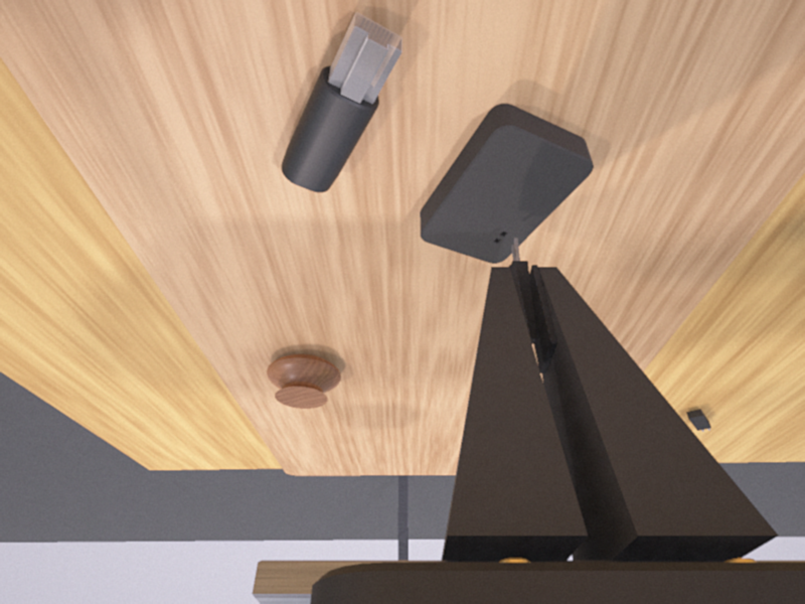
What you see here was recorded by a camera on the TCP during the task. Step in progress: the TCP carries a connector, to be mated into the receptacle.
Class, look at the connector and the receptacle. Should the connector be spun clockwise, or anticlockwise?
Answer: clockwise

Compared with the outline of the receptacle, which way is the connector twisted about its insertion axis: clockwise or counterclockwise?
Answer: It's twisted counterclockwise.

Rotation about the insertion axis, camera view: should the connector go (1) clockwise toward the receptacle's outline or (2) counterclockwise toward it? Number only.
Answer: 1

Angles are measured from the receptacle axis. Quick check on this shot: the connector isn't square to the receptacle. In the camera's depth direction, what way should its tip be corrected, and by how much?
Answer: Away from the camera, 10°

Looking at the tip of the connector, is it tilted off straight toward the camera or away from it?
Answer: Toward

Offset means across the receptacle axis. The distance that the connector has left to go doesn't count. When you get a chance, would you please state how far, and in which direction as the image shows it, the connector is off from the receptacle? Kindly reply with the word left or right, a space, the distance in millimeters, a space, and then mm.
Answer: right 4 mm

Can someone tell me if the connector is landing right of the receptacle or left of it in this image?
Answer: It's landing right of it.

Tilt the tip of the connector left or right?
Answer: Left

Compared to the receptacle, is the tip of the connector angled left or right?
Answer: Right.

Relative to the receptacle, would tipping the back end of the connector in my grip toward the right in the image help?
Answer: Yes

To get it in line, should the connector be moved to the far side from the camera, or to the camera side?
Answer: To the far side from the camera, 4 mm.
